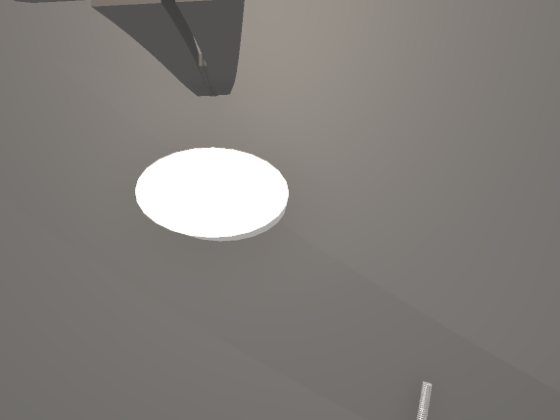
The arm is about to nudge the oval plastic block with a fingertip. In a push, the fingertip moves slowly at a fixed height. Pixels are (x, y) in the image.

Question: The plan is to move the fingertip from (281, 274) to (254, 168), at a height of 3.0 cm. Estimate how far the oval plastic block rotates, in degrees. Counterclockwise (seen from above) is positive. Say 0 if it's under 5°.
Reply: 38
